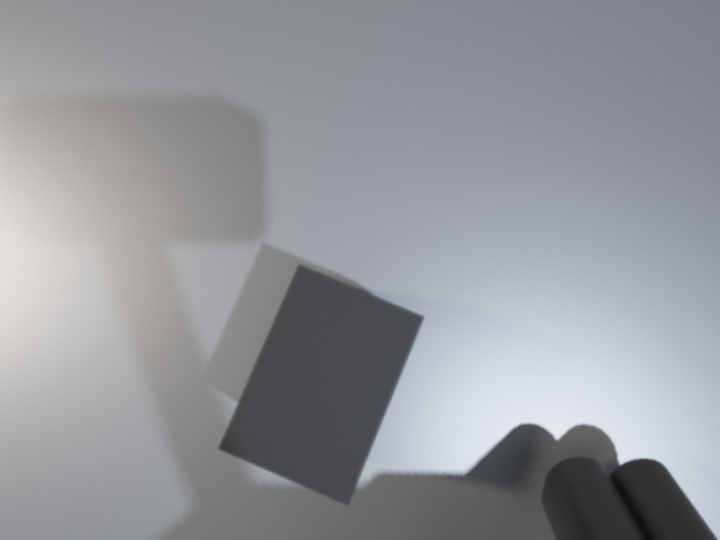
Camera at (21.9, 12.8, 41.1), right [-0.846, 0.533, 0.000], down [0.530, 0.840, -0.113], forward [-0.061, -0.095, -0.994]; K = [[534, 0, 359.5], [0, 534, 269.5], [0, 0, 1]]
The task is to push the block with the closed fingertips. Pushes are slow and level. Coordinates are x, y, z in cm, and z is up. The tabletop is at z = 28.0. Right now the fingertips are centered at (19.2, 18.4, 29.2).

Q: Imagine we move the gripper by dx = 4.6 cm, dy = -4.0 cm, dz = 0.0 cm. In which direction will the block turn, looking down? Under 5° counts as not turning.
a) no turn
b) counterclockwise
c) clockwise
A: c
